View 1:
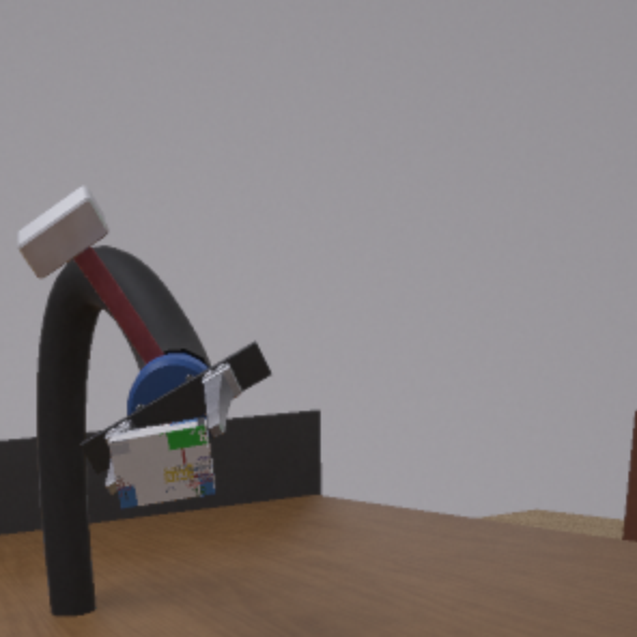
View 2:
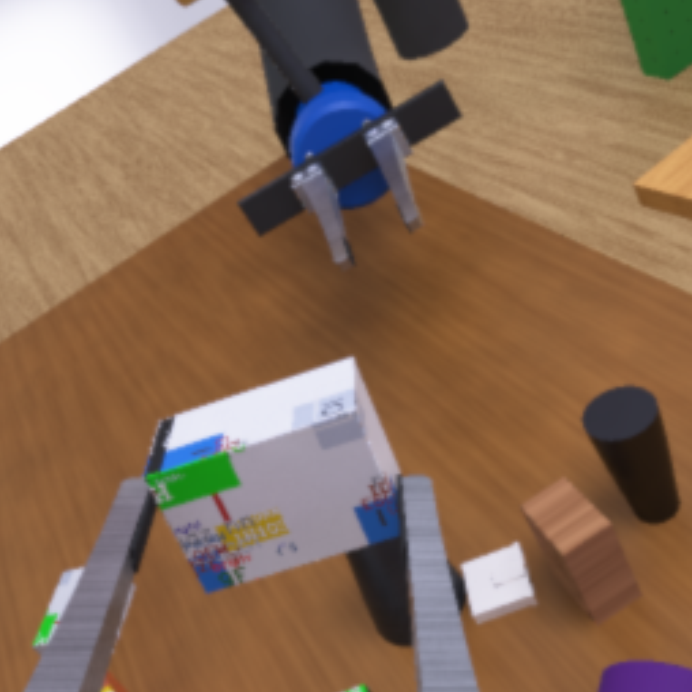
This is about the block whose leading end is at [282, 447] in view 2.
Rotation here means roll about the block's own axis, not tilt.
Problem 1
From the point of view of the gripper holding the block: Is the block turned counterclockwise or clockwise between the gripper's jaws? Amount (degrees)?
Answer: 20° counterclockwise
